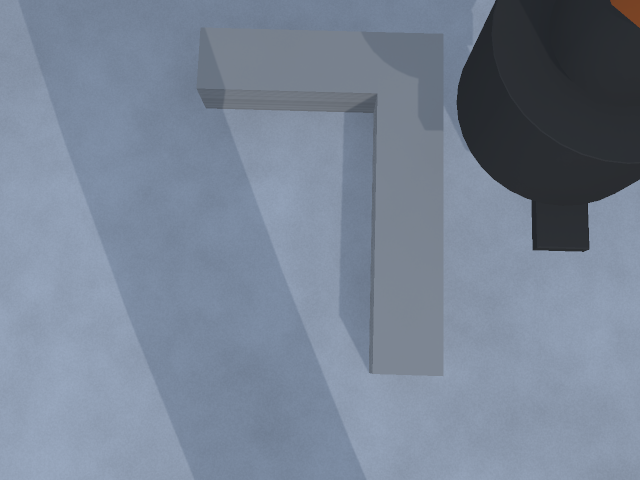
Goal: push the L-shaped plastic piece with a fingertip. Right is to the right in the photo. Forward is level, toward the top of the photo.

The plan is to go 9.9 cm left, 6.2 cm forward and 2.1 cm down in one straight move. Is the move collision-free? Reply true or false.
false
